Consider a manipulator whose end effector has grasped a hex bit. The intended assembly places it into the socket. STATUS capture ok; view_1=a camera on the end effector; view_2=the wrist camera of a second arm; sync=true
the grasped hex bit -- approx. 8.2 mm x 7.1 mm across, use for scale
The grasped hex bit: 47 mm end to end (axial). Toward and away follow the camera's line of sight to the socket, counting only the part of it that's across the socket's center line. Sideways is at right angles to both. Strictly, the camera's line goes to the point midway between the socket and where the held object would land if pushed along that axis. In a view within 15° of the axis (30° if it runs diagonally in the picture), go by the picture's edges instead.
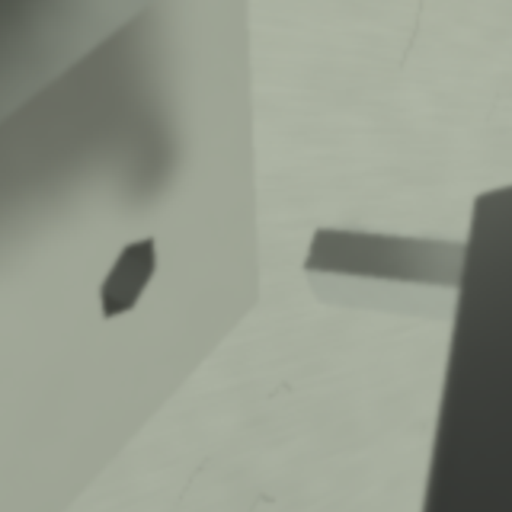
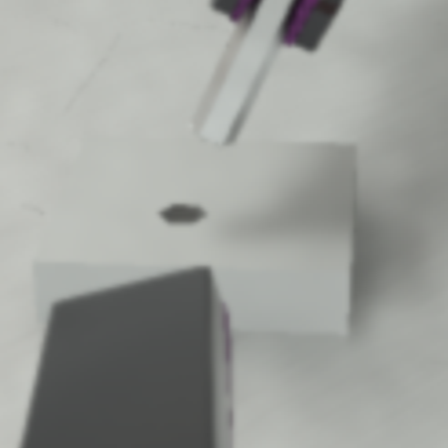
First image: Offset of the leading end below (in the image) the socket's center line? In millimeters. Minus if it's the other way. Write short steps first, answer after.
Leading end at (327, 261), socket at (128, 277)
Gap along the axis ≈ 18.2 mm
Pushed straight in, it lands at (174, 188)
Its miss has a component of 100.5 px toward the top of the picture
Scale that way ≈ 10.46 px/mm
Offset = 100.5 / 10.46 = 9.6 mm
So: -9.6
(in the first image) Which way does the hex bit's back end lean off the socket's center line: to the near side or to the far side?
Near side
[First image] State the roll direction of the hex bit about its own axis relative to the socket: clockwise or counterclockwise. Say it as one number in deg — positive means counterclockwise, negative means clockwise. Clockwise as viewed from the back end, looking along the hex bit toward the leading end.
0
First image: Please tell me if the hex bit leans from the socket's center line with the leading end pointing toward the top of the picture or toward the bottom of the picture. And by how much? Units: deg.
Down, 14°
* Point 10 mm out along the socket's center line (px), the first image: (211, 320)
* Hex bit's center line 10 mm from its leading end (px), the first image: (411, 271)
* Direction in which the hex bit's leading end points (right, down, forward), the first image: [-0.83, 0.01, 0.56]
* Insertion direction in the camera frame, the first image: [-0.88, -0.34, 0.34]
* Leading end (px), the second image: (211, 135)
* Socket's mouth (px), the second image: (182, 214)
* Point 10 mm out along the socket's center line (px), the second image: (181, 161)
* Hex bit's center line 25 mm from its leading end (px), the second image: (272, 6)
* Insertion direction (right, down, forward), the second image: [0.03, 0.91, 0.41]
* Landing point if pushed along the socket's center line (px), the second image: (212, 233)
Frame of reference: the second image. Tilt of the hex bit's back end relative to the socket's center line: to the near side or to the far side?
Near side
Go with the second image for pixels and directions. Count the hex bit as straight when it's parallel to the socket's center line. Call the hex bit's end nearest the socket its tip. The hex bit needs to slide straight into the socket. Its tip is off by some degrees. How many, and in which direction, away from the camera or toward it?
3 degrees, away from the camera.
